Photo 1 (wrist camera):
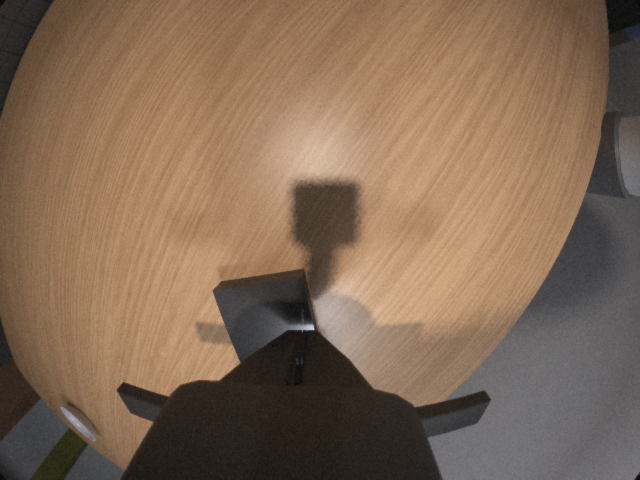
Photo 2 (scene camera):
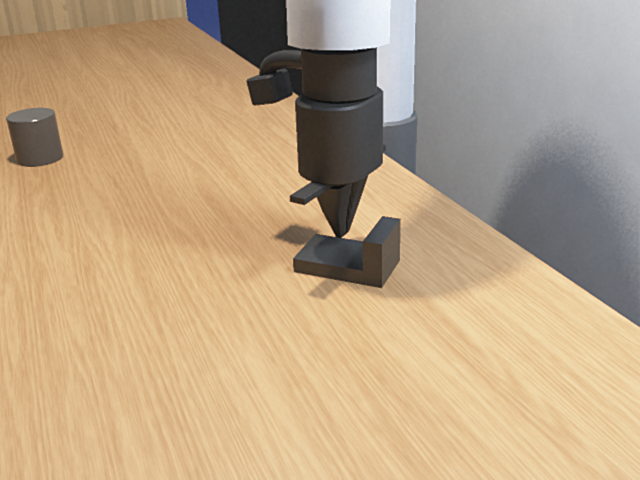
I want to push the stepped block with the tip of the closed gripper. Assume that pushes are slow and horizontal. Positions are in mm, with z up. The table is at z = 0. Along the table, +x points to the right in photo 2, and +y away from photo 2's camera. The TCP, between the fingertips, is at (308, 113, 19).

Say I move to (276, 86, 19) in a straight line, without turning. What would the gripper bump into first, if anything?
Nothing
